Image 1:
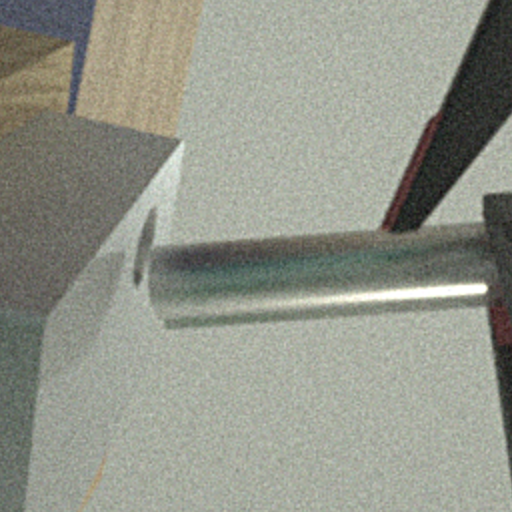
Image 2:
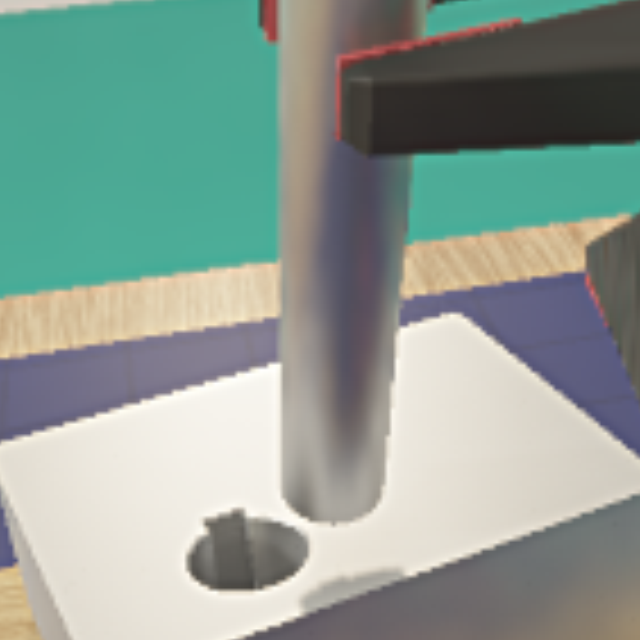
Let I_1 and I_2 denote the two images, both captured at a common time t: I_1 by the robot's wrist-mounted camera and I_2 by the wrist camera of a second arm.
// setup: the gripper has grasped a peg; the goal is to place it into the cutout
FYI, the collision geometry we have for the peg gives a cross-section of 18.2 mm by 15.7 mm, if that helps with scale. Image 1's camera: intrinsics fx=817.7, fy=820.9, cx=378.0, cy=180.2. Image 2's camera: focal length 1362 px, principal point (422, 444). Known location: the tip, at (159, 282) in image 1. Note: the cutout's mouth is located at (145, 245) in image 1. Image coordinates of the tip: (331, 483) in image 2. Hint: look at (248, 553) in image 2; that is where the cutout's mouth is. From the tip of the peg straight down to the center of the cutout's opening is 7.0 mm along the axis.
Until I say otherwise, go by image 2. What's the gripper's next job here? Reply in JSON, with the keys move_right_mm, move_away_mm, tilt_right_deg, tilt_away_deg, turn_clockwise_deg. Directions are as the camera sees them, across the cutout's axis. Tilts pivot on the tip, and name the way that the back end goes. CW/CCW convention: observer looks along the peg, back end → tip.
{"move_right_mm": -13.6, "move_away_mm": -4.8, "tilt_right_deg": -5, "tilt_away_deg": 17, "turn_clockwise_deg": 0}
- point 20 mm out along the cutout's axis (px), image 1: (232, 263)
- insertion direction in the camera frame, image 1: [-0.97, -0.22, -0.07]
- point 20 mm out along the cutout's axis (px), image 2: (230, 438)
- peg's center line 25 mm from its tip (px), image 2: (337, 366)
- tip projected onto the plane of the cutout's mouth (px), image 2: (336, 521)
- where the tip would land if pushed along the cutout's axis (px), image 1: (126, 275)
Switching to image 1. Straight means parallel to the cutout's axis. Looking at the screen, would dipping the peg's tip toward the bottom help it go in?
No
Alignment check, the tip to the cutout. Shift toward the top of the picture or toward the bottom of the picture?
up
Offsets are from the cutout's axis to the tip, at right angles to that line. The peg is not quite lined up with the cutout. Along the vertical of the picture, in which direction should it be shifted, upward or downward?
Upward
